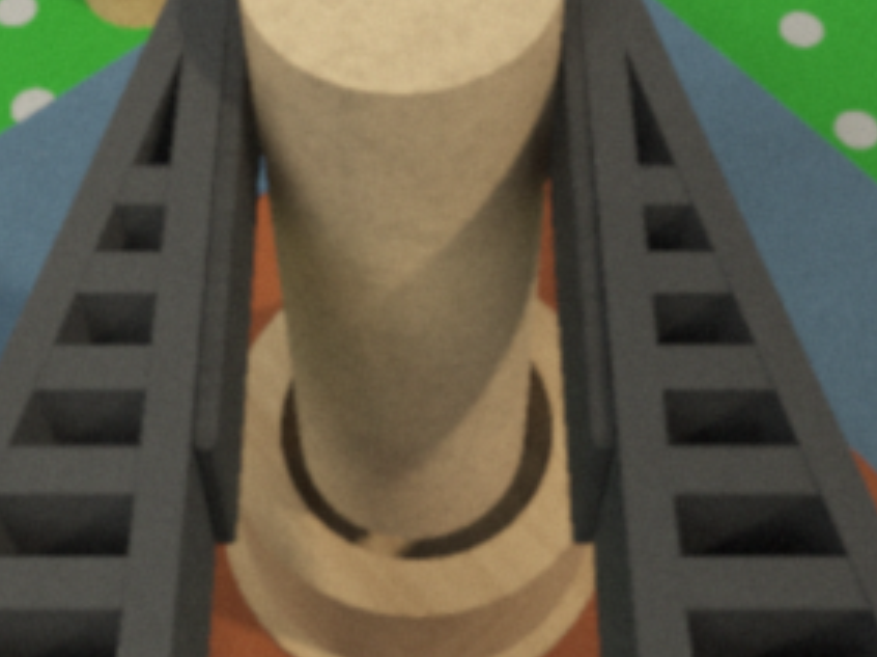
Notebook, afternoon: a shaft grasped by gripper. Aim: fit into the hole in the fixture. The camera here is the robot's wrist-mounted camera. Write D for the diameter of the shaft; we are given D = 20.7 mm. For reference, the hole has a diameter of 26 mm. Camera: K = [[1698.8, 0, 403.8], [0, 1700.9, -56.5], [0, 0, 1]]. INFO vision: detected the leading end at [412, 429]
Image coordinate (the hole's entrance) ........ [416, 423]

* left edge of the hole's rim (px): [279, 423]
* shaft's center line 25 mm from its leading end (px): [409, 297]
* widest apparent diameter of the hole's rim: 274 px
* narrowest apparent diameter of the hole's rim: 258 px
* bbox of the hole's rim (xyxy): [279, 300, 553, 560]
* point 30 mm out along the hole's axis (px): [416, 265]
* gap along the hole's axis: 2 mm
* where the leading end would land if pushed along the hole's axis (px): [412, 436]
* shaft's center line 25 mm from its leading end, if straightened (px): [411, 299]
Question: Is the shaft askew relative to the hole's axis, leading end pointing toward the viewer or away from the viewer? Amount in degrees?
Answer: toward, 0.4 deg
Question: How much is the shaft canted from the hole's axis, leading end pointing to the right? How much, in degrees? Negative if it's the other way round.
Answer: 0.5
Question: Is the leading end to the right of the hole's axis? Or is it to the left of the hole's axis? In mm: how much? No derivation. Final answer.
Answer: 0 mm
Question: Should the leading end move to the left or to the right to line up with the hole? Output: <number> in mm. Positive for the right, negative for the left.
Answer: 0
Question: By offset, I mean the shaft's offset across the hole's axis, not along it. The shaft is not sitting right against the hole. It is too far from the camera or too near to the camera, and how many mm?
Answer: Too near to the camera, by 1 mm.
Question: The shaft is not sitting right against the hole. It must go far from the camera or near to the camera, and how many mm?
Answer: Far from the camera, by 1 mm.
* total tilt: 0.7 deg
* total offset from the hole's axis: 1 mm
